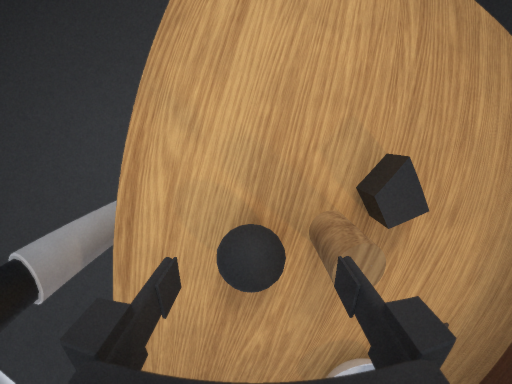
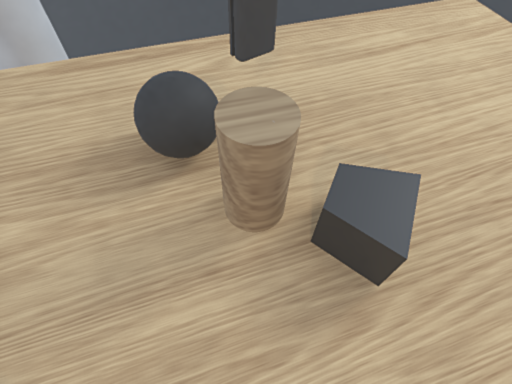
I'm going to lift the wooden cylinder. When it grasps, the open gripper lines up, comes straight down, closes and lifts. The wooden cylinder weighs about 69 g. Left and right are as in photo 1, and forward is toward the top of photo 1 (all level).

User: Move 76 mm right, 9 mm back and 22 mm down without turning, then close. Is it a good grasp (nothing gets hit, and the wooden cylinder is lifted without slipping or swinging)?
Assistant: Yes.
